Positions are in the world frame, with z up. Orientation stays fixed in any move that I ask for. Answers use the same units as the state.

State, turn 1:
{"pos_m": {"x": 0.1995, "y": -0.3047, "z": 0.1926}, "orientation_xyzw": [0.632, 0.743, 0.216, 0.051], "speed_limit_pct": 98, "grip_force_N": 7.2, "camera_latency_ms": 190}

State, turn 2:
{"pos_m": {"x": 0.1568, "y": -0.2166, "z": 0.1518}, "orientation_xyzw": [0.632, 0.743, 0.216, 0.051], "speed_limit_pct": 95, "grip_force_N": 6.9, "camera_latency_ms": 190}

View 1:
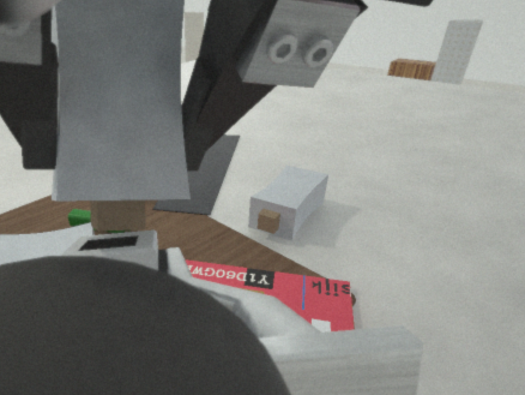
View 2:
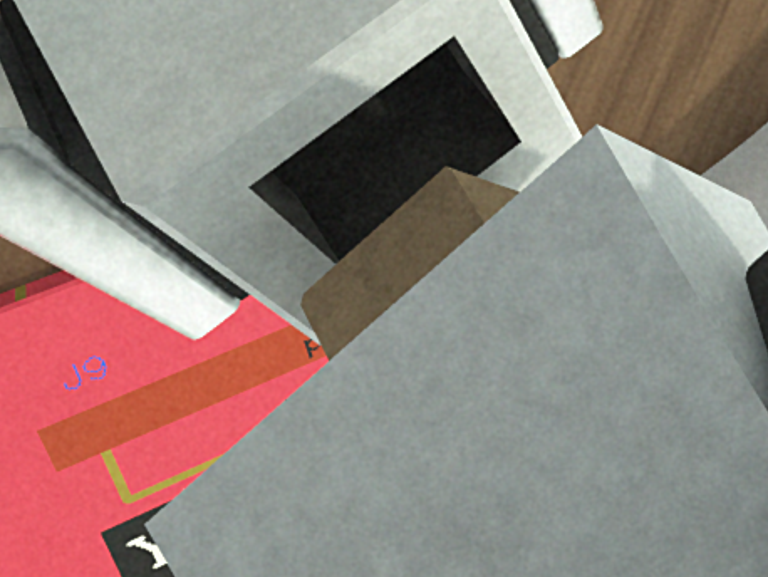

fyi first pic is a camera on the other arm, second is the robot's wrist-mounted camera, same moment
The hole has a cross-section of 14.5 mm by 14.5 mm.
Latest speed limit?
95%
